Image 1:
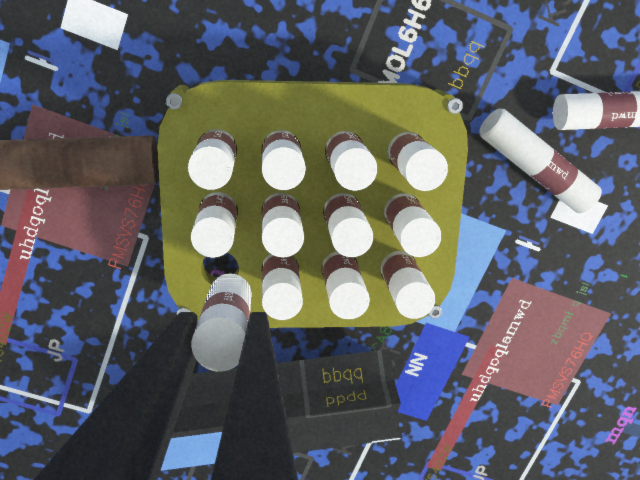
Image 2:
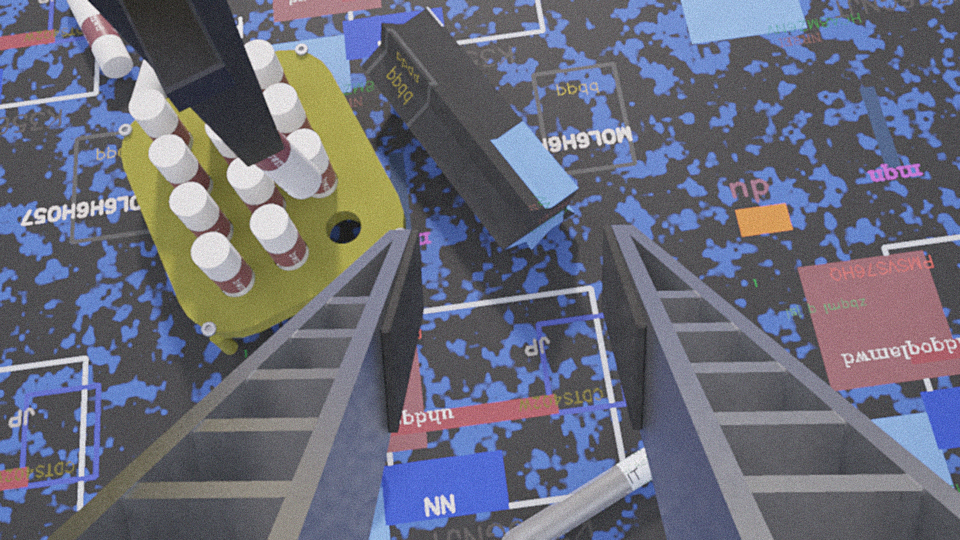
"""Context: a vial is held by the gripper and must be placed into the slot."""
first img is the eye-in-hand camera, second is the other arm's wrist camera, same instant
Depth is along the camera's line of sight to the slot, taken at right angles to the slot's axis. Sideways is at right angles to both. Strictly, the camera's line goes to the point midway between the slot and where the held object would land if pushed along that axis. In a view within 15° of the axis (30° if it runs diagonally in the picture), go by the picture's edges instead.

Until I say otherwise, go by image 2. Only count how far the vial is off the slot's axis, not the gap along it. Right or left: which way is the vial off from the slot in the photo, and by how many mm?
Left, 4.2 mm
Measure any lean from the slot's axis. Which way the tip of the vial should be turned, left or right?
It should be turned to the left.
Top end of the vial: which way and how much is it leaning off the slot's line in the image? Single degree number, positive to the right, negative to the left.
-11°
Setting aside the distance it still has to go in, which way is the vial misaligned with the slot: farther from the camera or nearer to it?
Farther
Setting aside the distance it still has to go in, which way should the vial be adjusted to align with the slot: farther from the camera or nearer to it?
Nearer
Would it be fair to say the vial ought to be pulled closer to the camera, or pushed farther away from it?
pulled
